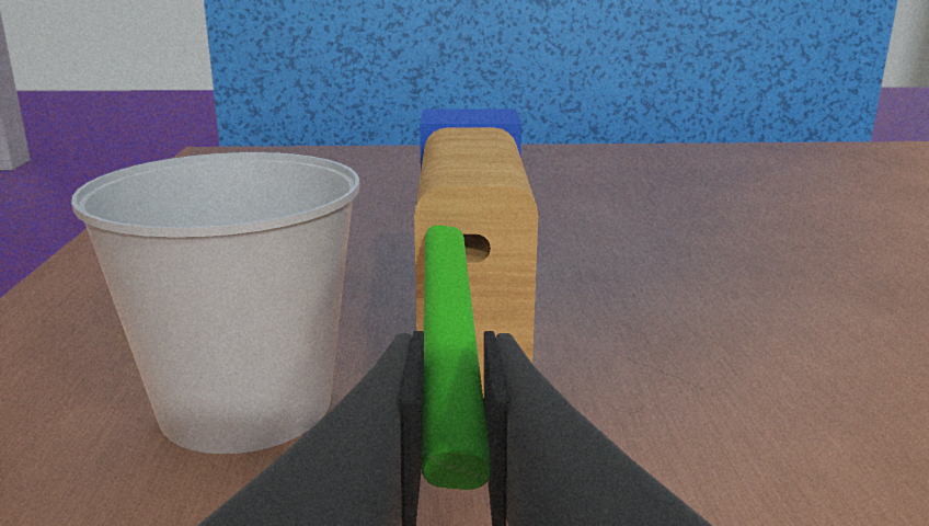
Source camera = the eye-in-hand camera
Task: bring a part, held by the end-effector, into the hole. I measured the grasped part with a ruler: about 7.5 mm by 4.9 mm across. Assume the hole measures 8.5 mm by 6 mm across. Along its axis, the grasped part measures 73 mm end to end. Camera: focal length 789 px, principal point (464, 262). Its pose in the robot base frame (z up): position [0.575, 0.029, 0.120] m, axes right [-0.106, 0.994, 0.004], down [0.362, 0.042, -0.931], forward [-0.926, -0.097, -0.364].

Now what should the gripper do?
Roll the part 8° counterclockwise, as seen from its tail end. Move the part 4.7 mm right and 3.2 mm to the far side. Then slide it straight in.
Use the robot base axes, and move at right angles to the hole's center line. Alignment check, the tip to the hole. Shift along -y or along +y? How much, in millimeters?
+y, 4.7 mm
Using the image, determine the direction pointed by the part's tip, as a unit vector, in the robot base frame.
[-0.99, -0.15, 0.00]
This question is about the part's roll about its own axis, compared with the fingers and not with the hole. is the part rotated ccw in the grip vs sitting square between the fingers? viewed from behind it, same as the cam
no
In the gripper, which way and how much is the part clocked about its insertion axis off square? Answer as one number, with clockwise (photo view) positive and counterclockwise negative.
8°
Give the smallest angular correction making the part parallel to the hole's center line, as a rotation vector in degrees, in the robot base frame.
[0, 0, -2]
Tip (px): (444, 237)
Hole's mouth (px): (468, 248)
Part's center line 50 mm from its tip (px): (451, 364)
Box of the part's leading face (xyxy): [424, 224, 463, 250]
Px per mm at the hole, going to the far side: 4.8
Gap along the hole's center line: 2.5 mm
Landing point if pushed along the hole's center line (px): (444, 233)
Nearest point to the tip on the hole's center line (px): (469, 252)
